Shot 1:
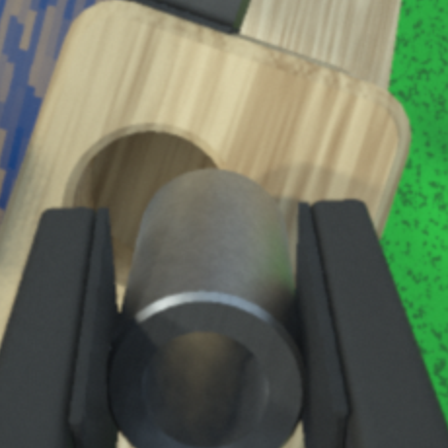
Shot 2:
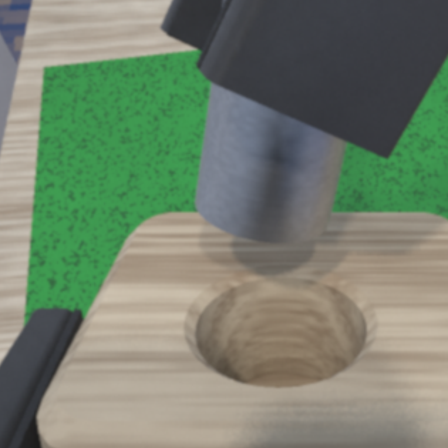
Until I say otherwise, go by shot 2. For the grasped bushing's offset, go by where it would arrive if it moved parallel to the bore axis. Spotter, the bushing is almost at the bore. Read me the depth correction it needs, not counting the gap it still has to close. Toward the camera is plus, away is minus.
+7 mm
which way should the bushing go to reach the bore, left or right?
right
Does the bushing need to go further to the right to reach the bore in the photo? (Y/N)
Y
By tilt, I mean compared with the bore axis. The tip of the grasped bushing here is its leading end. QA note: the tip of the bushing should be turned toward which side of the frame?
Right
